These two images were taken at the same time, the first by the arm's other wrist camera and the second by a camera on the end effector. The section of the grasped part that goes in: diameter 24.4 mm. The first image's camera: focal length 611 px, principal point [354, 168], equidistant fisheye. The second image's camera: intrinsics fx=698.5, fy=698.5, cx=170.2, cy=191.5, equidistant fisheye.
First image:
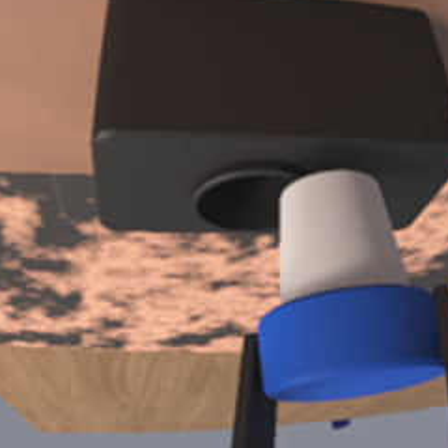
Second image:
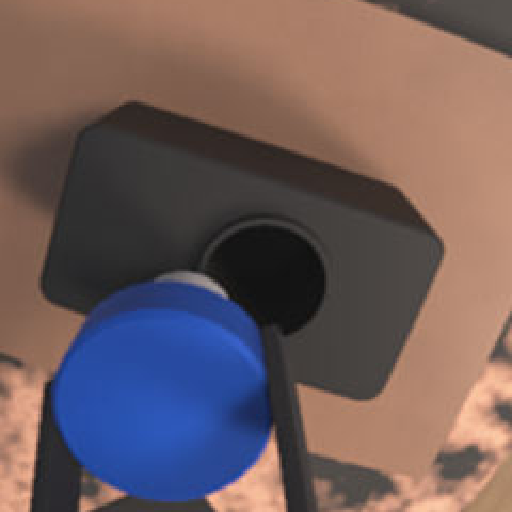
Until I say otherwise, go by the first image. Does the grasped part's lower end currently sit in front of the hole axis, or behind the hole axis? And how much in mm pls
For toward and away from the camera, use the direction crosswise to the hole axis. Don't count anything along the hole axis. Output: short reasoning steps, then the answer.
The first image: leading end at [330, 195], hole at [254, 205]
The second image: leading end at [183, 318], hole at [264, 284]
Let g be the gap along the axis, d the offset away from the first image's camera, and s the offset to the right in the first image
s ≈ 15.9 mm
In the first image it looks -0.6 mm out along the axis: 0.88 g + 0.47 d - 0.03 s = -0.6
In the second image it looks 6.5 mm out along the axis: 0.36 g - 0.93 d - 0.08 s = 6.5
Solving: g = 3.6 mm, d = -7.0 mm
=> In front, 7.0 mm
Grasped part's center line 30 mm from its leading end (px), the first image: [351, 338]
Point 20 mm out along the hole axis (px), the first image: [263, 292]
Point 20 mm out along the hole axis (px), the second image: [265, 325]
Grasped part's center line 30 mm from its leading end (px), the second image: [167, 387]
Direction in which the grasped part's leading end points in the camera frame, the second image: [0.11, -0.21, 0.97]
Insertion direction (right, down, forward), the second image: [0.12, -0.24, 0.96]
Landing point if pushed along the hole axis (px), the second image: [185, 311]
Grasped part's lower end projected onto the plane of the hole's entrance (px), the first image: [327, 180]
